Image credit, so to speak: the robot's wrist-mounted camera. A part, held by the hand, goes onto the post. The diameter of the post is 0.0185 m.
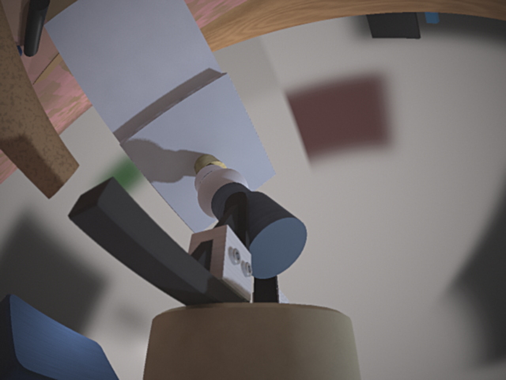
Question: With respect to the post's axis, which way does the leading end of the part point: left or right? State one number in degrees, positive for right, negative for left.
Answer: 1
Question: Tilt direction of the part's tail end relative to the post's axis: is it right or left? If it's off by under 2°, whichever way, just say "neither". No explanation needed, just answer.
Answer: neither
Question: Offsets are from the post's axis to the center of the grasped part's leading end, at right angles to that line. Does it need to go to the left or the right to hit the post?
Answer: right
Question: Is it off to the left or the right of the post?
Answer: left
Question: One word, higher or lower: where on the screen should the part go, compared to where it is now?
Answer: higher
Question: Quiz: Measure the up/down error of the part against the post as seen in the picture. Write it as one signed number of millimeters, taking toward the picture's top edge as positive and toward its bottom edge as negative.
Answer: -3.0 mm
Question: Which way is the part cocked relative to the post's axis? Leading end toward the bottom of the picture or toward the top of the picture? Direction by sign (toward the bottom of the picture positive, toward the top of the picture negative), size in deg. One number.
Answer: 2
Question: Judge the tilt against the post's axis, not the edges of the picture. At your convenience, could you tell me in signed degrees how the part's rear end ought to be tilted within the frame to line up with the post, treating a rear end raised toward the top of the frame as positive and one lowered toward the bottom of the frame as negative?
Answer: -2°
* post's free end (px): (215, 174)
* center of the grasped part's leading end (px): (211, 181)
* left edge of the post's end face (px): (201, 177)
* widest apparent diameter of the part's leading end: 35 px
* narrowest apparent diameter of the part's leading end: 31 px
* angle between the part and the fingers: 33°
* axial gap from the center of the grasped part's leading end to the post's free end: 3.0 mm
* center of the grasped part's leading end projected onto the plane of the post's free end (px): (209, 180)
